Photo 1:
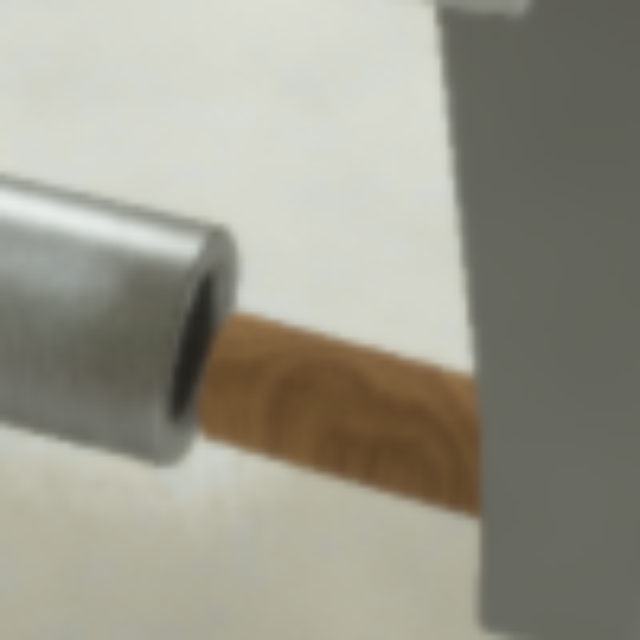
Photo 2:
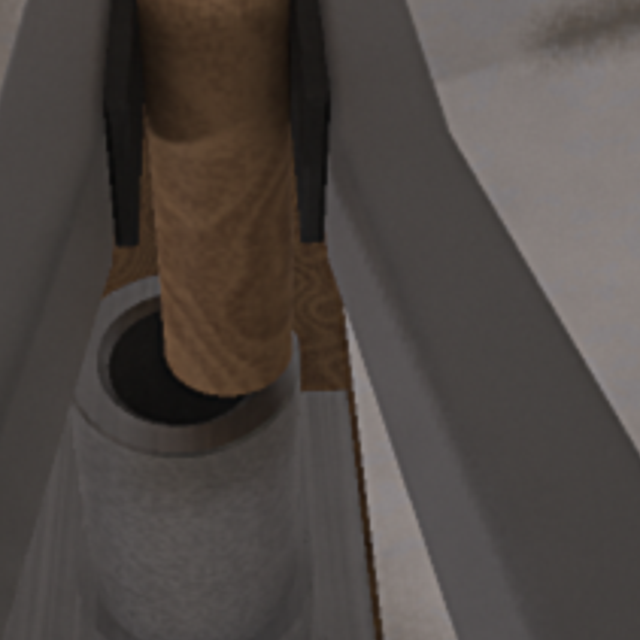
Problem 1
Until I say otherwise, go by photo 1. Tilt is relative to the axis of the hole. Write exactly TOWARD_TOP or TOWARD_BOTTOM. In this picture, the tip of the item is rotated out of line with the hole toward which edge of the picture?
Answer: TOWARD_TOP
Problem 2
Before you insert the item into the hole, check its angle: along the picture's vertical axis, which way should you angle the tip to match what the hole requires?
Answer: Down
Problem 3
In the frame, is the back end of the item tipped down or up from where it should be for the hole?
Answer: down
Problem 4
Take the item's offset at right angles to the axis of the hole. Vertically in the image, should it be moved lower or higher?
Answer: Higher
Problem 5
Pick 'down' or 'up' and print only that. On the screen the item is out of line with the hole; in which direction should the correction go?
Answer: up
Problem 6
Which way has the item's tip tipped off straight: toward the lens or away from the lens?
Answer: Toward the lens, by 3°.
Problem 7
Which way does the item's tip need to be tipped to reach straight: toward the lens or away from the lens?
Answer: Away from the lens, by 3°.
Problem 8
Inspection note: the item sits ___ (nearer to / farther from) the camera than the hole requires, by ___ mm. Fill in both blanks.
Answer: Nearer to, 5 mm
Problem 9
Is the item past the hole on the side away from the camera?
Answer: No
